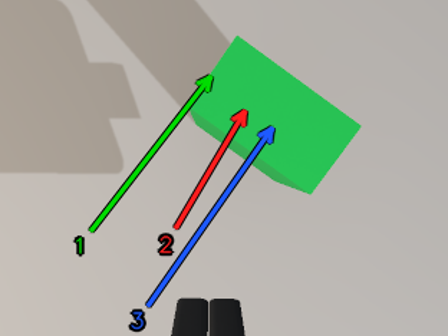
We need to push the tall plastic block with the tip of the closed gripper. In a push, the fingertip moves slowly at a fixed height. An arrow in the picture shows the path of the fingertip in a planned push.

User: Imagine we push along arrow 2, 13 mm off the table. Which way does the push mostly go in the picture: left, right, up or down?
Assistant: up

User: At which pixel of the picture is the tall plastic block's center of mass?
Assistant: (260, 125)

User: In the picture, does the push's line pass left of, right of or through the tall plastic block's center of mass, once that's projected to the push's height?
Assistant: Left of it

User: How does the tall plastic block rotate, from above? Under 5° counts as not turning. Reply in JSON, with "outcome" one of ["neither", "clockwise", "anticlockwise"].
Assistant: {"outcome": "clockwise"}
